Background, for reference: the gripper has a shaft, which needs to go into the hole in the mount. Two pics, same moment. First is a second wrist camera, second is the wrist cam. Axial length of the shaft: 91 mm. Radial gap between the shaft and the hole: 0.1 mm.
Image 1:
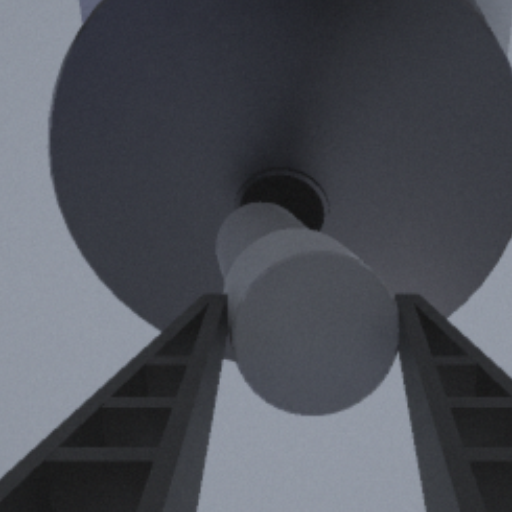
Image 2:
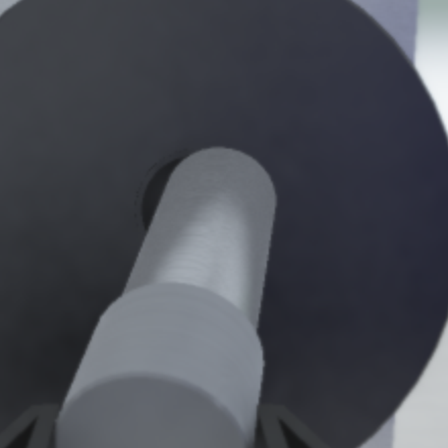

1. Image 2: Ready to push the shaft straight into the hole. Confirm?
Not yet. Swing the shaft's rear end 11° to the right and 20° toward the top of the picture, pivoting on its leading end. Shift the shaft 4.6 mm to the left and 2.5 mm toward the bottom of the picture. Then slide it straight in.

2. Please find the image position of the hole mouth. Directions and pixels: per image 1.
[281, 214]

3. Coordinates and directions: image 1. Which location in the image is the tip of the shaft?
[260, 246]

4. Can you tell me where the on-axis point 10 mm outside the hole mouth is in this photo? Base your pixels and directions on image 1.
[279, 231]

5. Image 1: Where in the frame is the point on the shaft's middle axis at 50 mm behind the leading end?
[285, 284]

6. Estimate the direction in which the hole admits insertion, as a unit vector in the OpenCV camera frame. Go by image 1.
[0.03, -0.53, 0.85]

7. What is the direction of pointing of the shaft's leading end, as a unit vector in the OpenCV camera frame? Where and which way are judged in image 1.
[-0.16, -0.20, 0.97]

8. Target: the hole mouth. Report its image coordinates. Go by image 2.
[193, 209]

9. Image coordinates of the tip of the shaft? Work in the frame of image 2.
[220, 201]

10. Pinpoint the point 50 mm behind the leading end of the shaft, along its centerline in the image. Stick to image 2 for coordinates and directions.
[189, 313]

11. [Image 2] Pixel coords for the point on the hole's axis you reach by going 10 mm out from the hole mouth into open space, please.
[197, 211]

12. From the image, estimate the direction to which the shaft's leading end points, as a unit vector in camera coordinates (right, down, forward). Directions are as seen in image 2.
[0.16, -0.55, 0.82]

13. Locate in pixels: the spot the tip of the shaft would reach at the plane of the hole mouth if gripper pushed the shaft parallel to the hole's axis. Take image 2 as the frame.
[214, 198]

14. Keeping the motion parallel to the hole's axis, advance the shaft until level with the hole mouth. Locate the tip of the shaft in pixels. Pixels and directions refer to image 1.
[265, 221]

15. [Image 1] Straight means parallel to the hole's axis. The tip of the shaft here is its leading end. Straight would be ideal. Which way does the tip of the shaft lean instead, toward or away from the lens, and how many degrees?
Away from the lens, 22°

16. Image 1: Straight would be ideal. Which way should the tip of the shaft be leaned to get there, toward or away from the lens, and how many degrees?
Toward the lens, 22°

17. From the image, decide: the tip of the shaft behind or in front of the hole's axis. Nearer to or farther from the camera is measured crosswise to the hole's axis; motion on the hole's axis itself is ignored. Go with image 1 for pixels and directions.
Behind

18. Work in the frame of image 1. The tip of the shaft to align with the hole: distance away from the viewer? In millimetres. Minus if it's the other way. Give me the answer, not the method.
-3.2
